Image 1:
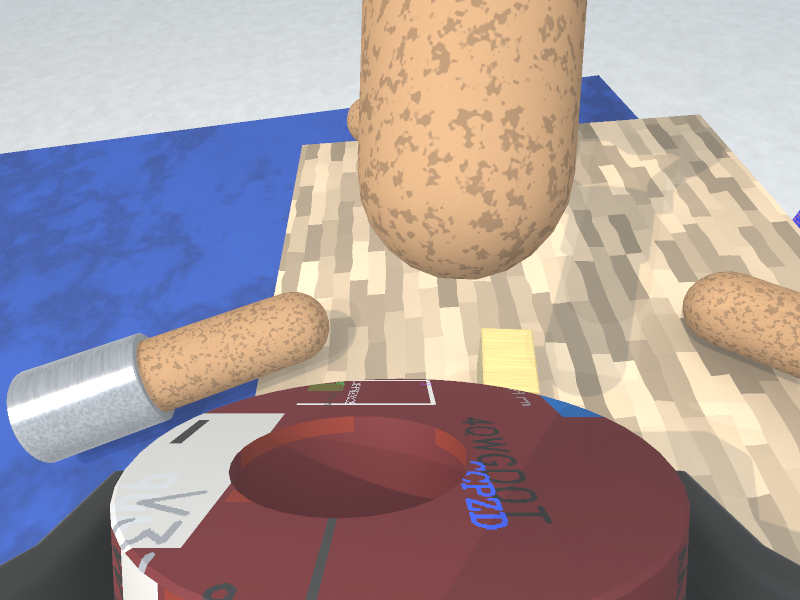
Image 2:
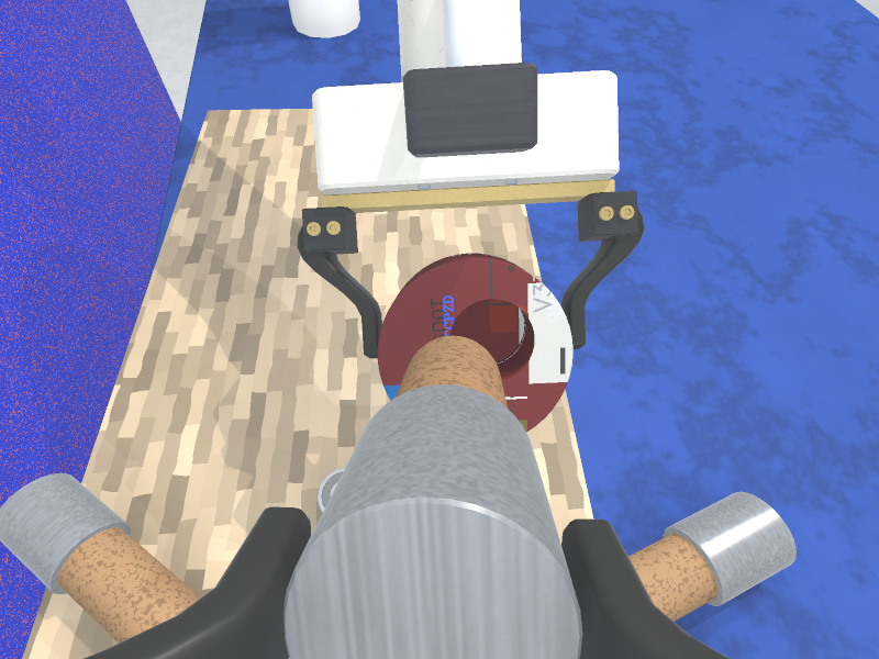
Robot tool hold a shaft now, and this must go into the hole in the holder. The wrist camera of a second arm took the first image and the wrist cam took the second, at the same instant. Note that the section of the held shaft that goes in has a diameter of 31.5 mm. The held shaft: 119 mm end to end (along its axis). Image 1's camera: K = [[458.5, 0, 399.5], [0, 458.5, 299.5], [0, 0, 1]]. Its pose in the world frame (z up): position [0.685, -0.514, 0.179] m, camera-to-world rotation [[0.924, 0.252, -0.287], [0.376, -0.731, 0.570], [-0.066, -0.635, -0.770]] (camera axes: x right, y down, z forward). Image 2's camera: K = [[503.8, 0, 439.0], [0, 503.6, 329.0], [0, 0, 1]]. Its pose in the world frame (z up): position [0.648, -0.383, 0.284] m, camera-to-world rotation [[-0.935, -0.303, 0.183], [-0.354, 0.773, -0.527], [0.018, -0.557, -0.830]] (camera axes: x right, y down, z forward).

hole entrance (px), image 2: [491, 341]
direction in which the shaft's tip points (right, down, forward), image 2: [0.05, -0.20, 0.98]
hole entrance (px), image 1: [352, 454]
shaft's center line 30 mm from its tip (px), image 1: [467, 73]
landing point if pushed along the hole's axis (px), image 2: [453, 351]
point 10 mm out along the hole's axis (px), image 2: [494, 347]
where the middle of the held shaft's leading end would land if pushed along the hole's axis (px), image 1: [456, 444]
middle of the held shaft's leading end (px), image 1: [457, 278]
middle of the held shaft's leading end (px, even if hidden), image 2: [453, 370]
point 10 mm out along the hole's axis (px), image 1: [352, 388]
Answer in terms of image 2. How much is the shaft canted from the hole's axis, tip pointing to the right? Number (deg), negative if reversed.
2
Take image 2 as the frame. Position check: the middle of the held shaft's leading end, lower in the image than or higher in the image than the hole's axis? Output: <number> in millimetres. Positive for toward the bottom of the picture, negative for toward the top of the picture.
4.4
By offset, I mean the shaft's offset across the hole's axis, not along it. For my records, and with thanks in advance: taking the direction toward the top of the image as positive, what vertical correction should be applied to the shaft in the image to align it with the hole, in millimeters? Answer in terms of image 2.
+4.4 mm
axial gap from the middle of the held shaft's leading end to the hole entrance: 26.1 mm
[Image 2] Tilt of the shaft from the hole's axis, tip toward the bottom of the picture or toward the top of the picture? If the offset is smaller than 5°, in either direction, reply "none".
none
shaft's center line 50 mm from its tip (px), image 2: [449, 424]
